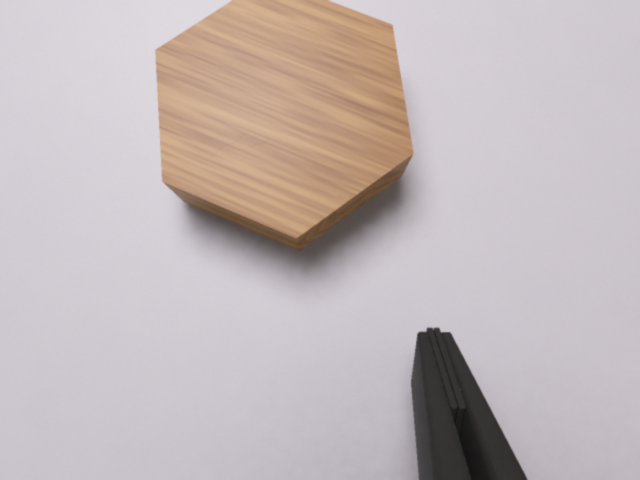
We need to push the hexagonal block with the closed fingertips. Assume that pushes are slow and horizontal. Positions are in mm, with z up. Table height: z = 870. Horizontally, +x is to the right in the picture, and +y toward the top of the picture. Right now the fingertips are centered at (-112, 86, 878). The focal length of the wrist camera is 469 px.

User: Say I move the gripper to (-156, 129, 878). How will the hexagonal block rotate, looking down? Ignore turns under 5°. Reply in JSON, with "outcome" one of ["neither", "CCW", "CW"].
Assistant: {"outcome": "CW"}
